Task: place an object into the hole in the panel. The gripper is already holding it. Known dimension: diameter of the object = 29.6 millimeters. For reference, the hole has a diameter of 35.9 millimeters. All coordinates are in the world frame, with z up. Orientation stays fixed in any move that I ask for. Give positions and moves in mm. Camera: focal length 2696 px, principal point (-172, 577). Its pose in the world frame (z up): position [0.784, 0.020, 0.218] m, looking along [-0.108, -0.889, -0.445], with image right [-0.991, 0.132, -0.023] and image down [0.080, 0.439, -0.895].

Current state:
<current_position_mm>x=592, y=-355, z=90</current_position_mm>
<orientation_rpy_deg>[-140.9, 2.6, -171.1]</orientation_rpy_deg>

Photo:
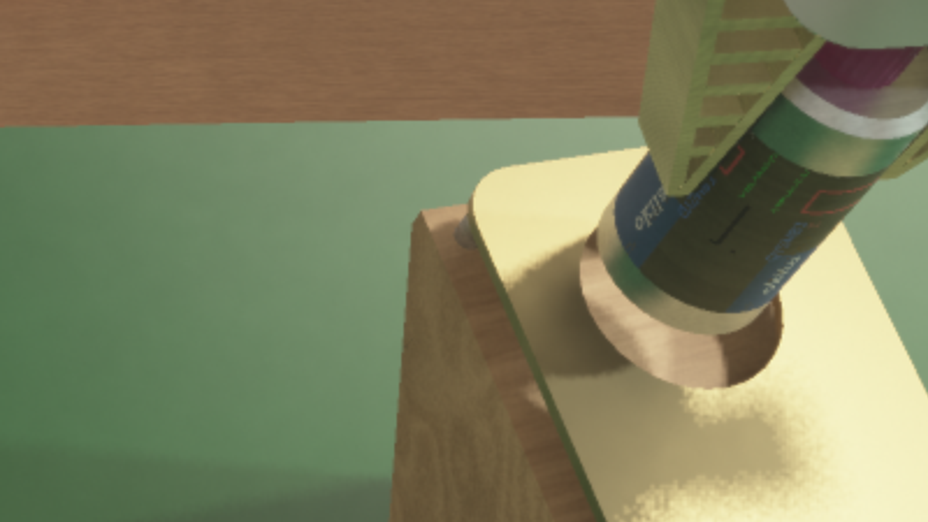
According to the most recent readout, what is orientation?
[-140.9, 2.6, -171.1]
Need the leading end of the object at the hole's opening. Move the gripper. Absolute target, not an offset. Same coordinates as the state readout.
x=588, y=-361, z=83
